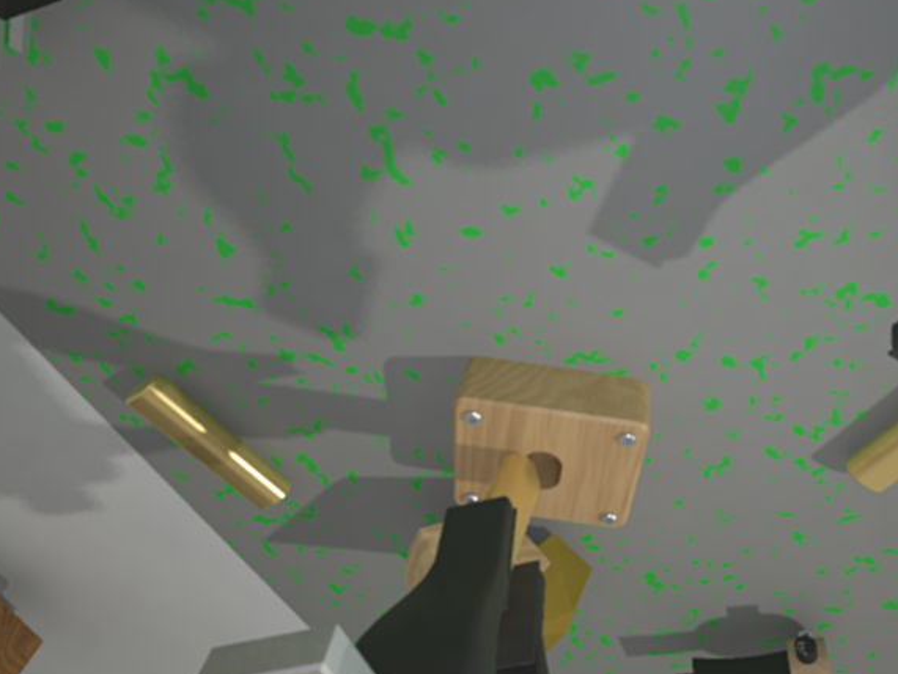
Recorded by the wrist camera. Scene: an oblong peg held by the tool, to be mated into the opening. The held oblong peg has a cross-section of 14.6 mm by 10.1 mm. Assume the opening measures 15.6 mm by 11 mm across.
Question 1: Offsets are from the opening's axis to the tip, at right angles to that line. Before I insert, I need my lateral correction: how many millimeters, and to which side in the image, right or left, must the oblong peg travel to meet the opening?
5.6 mm, right
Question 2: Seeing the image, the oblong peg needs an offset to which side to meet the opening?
The right
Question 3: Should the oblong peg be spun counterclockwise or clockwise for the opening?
Clockwise
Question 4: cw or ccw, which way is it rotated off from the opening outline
ccw
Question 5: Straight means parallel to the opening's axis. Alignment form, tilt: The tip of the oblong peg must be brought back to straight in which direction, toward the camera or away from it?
The tip must be brought back 14° toward the camera.
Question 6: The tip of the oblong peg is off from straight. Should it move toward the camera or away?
toward
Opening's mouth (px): [541, 471]
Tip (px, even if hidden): [520, 475]
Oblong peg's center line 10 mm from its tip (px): [512, 494]
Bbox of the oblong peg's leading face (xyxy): [503, 455, 537, 494]
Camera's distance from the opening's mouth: 19.7 cm
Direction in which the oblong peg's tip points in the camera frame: [0.14, -0.45, 0.88]
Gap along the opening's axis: 2.5 mm
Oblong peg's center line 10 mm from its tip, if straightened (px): [515, 502]
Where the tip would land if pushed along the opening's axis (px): [521, 469]
